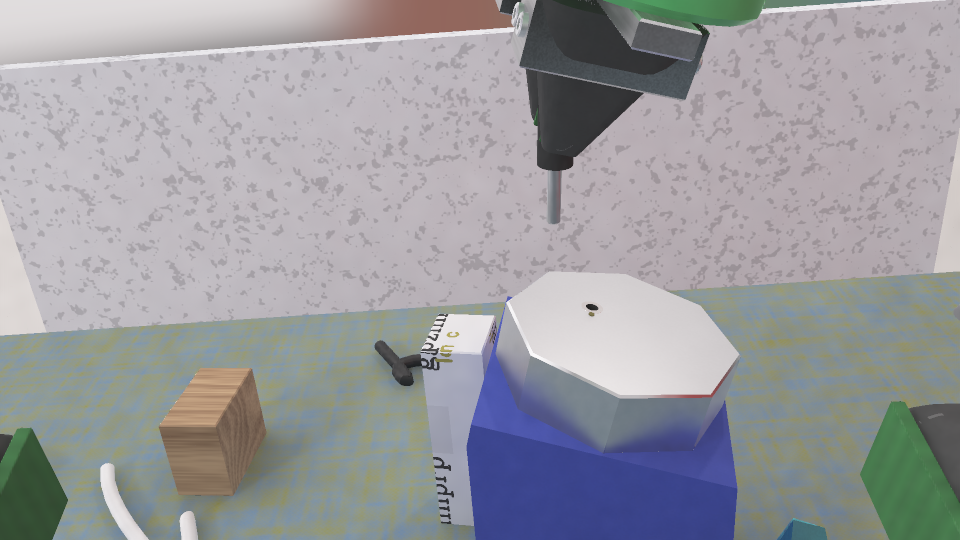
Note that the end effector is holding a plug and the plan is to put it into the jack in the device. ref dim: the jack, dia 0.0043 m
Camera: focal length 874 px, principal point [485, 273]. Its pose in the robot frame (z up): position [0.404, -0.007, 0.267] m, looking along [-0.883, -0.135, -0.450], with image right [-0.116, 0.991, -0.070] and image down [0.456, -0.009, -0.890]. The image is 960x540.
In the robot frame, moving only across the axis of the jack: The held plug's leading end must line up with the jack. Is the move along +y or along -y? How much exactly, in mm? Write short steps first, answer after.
Move right ≈ 17.9 mm, along [0.08, 0.97, -0.24]
Move to the far side ≈ 26.2 mm, along [-1.00, 0.08, -0.01]
y: 17.9 × 0.97 + 26.2 × 0.08 = 19.5 mm
So: +y, 19.5 mm
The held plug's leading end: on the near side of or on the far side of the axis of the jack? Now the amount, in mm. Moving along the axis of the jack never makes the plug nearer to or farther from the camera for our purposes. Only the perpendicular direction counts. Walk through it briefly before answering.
Tip at [553, 222], jack at [592, 307]
Gap along the axis ≈ 38.6 mm
Pushed straight in, it lands at [527, 333]
Its miss has a component of 41.3 px to the near side
Scale that way ≈ 1.58 px/mm
Offset = 41.3 / 1.58 = 26.1 mm
So: Near side, 26.1 mm
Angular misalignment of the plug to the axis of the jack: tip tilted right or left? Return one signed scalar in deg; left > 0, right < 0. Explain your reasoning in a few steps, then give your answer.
Tip at [553, 222]
10 mm back along its center line: [554, 190]
If it were straight, that would be at [560, 191]
The difference has a component of 6.3 px left
At about 3.54 px/mm, that's 6.3 / 3.54 = 1.8 mm
Its rear end leans asin(1.8 / 10) = 10° that way, so its tip points right
So: -10
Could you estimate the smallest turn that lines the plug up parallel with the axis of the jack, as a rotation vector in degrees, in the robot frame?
[-10, 0, 0]
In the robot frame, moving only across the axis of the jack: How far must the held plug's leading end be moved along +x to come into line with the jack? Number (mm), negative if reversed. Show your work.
Move right ≈ 17.9 mm, along [0.08, 0.97, -0.24]
Move to the far side ≈ 26.2 mm, along [-1.00, 0.08, -0.01]
x: 17.9 × 0.08 + 26.2 × -1.0 = -24.8 mm
So: -24.8
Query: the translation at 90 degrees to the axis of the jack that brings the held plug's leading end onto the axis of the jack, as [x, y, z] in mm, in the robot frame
[-24.6, 19.5, -4.5]
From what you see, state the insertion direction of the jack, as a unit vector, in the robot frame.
[-0.01, -0.24, -0.97]
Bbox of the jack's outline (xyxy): [585, 303, 598, 310]
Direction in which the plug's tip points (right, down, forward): [0.01, 0.88, 0.47]
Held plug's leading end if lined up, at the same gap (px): [620, 203]
